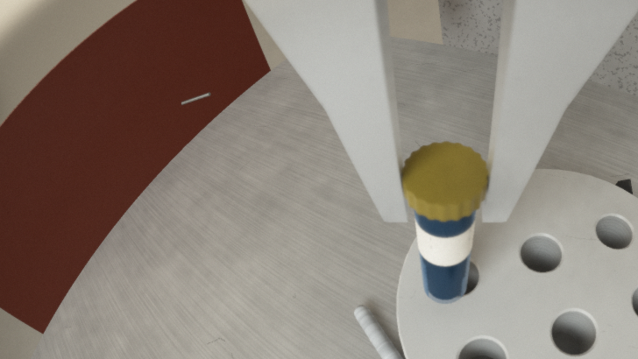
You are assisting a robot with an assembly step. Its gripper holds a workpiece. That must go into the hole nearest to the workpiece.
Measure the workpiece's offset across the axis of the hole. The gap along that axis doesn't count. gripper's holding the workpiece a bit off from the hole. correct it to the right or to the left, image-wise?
to the right

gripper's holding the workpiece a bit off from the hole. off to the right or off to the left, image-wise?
to the left

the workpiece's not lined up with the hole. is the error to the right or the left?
to the left

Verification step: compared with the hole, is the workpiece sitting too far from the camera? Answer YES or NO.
NO

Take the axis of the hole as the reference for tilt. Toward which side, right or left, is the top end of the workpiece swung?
right

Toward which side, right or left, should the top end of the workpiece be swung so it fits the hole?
left

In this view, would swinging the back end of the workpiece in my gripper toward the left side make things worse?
No
